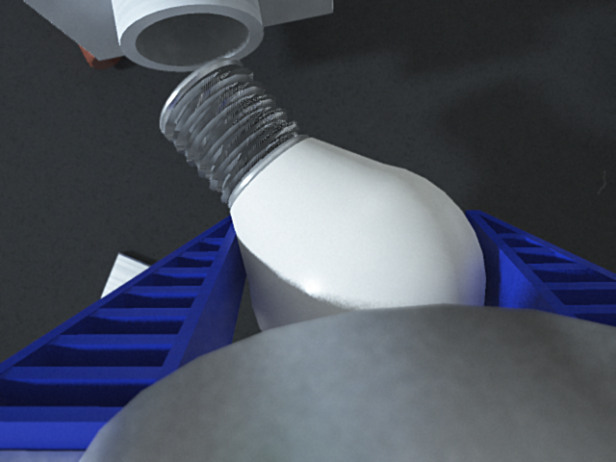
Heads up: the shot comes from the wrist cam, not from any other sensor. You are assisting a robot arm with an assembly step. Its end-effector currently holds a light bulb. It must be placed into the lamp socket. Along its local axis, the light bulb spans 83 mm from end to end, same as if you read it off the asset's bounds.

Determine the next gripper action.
Swing the light bulb's back end 30° left and 9° away from the camera, pivoting on its leading end. Move the light bulb 0.7 mm right and 0.6 mm toward the camera. Then push it straight in.
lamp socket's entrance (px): (194, 42)
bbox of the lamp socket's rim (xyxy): [135, 13, 249, 66]
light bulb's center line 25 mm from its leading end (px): (270, 173)
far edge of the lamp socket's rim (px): (198, 65)
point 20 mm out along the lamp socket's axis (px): (209, 125)
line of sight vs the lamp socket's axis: 65°
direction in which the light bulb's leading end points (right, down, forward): [-0.67, -0.74, 0.06]
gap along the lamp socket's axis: 12.8 mm
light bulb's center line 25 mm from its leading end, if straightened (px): (219, 199)
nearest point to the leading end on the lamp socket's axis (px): (203, 95)
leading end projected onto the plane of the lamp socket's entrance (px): (191, 44)
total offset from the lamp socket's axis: 1.0 mm
